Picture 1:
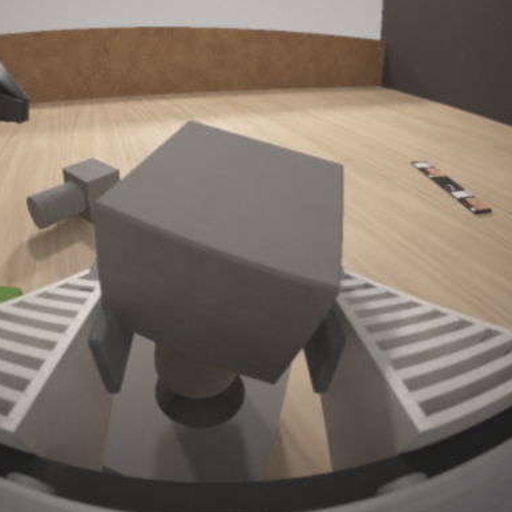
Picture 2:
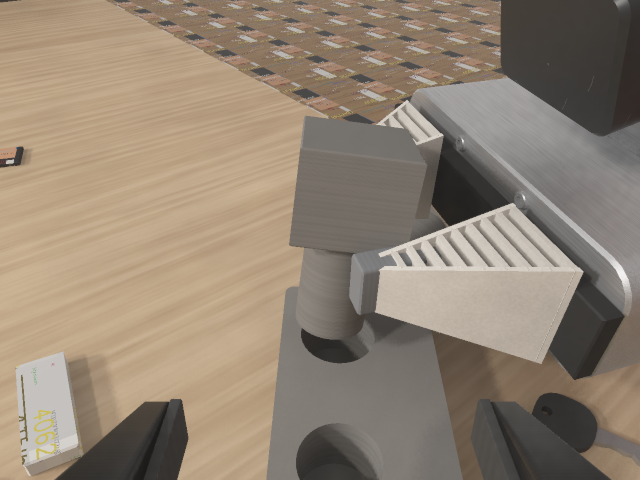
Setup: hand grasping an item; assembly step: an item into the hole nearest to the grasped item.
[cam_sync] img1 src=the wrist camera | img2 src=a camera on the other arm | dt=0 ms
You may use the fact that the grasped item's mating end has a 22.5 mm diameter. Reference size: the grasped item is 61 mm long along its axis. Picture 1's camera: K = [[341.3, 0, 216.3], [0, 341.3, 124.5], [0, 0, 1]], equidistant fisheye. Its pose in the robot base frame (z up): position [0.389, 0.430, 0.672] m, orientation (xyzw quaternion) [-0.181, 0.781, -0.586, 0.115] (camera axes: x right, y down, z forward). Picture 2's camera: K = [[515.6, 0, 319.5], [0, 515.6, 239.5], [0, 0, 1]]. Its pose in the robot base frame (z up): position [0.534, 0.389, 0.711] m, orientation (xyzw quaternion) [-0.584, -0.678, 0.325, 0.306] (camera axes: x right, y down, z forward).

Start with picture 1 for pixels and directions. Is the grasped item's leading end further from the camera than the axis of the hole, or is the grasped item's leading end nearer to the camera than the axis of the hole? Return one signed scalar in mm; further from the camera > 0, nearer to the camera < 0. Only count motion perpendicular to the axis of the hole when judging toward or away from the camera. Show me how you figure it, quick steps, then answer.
Picture 1: tip at (196, 361), hole at (199, 390)
Picture 2: tip at (329, 317), hole at (337, 334)
Let g be the gap along the axis, d the offset away from picture 1's camera, and s the offset to the right in picture 1
s ≈ -1.0 mm
In picture 1 it looks 8.3 mm out along the axis: 0.48 g + 0.88 d + 0.01 s = 8.3
In picture 2 it looks 5.1 mm out along the axis: 0.68 g - 0.31 d + 0.67 s = 5.1
Solving: g = 10.2 mm, d = 3.9 mm
So: 3.9

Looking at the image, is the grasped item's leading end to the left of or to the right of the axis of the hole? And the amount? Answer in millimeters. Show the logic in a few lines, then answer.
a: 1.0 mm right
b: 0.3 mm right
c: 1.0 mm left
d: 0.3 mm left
Tip at (196, 361), hole at (199, 390)
Gap along the axis ≈ 10.2 mm
Pushed straight in, it lands at (196, 379)
Its miss has a component of 3.5 px to the left
Scale that way ≈ 3.53 px/mm
Offset = 3.5 / 3.53 = 1.0 mm
So: c

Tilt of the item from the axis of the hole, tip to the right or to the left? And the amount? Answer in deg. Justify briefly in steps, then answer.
Tip at (196, 361)
50 mm back along its center line: (231, 234)
If it were straight, that would be at (195, 208)
The difference has a component of 34.1 px to the right
At about 5.66 px/mm, that's 34.1 / 5.66 = 6.0 mm
Its upper end leans asin(6.0 / 50) = 7° that way, so its tip points to the left
So: left, 7°

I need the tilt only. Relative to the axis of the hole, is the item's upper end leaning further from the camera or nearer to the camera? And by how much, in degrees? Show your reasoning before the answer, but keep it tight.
If it were straight, the item would be seen about 34° from end-on
It's seen about 26° from end-on
Its upper end leans 34 - 26 = 8° nearer to the camera, so its tip points further from the camera
So: nearer, 8°

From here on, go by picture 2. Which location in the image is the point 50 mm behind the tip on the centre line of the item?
(353, 174)

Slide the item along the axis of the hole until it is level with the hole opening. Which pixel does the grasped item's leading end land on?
(328, 338)

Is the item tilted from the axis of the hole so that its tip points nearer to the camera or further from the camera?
nearer

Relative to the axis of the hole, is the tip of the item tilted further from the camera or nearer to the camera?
nearer
